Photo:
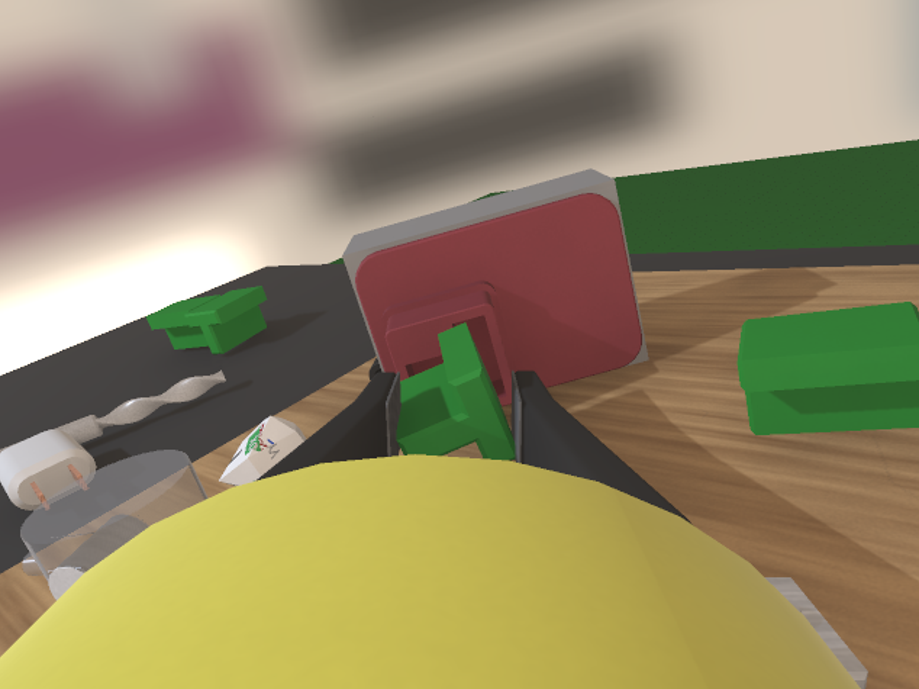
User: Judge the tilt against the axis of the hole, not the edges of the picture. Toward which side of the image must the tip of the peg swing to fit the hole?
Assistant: Right

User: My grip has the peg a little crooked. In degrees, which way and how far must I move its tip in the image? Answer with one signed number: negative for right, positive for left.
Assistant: -3°

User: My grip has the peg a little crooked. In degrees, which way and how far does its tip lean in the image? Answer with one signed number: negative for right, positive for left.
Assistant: 3°

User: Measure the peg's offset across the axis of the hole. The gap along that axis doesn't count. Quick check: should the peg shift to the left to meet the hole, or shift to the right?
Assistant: It should shift to the right.

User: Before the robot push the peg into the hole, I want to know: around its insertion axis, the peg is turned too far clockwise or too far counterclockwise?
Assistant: Too far counterclockwise

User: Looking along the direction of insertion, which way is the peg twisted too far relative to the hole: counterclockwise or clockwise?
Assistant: counterclockwise
